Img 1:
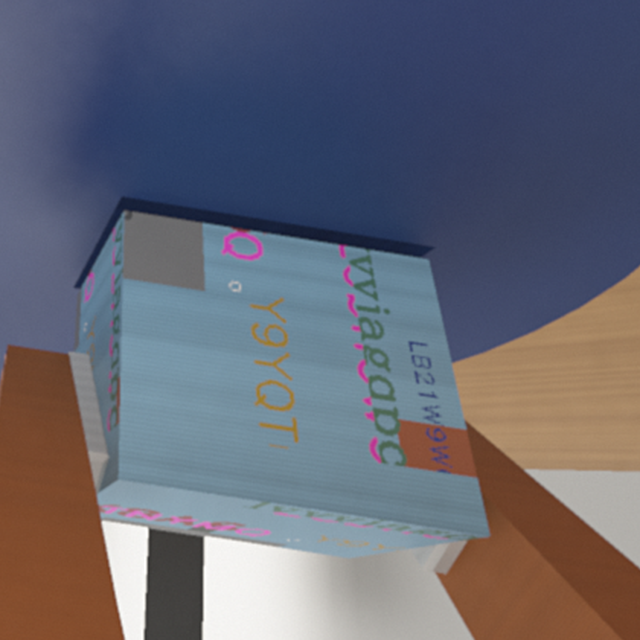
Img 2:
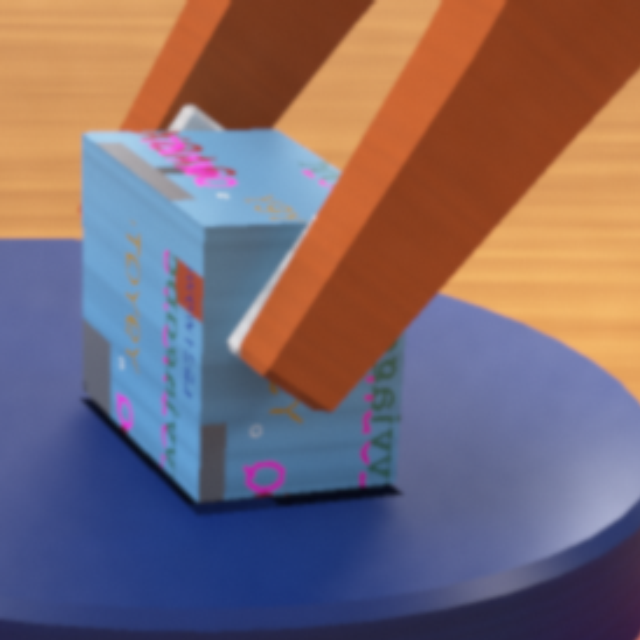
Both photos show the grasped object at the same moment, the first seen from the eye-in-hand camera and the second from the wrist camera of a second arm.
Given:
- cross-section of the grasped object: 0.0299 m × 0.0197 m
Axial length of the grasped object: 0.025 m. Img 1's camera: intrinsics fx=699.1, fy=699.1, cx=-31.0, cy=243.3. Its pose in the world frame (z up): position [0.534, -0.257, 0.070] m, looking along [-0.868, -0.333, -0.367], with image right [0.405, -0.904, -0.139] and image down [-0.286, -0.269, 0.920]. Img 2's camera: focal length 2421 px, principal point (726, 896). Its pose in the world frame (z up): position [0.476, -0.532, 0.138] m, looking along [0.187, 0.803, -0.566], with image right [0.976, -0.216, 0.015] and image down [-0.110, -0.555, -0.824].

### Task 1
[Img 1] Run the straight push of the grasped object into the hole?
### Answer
Yes. It's lined up and straight, so slide it straight in.

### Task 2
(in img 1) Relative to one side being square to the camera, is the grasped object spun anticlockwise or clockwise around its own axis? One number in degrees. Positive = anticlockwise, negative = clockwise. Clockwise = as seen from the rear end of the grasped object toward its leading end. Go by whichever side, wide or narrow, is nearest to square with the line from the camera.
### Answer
-25

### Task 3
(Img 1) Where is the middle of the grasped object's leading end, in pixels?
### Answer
(233, 279)

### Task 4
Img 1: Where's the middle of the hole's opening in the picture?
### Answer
(233, 269)

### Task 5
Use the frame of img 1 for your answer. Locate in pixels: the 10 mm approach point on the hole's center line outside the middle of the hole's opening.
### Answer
(239, 356)

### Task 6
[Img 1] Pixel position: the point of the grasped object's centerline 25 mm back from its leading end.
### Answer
(249, 524)

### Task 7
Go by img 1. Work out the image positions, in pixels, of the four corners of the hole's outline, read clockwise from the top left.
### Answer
(121, 196), (436, 247), (321, 327), (73, 288)

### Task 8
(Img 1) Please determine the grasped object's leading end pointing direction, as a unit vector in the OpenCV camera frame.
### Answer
[0.13, -0.86, 0.49]

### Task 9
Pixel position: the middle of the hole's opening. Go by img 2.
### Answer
(237, 445)

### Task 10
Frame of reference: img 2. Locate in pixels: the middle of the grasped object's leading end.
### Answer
(236, 435)

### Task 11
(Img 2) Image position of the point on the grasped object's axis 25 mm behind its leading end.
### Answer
(243, 175)

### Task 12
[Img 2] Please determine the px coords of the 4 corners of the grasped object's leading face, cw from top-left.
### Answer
(83, 389), (269, 376), (396, 482), (198, 502)

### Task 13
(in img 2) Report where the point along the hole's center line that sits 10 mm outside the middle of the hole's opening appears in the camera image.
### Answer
(240, 345)

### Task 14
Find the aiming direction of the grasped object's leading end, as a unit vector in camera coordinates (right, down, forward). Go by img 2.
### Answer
[-0.13, 0.86, 0.50]

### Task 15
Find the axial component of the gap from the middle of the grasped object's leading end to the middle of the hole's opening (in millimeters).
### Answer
1.1 mm

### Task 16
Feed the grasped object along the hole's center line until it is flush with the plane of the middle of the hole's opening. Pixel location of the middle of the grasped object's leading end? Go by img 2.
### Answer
(235, 445)

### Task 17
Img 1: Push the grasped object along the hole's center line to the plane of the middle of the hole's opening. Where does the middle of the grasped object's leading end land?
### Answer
(233, 270)
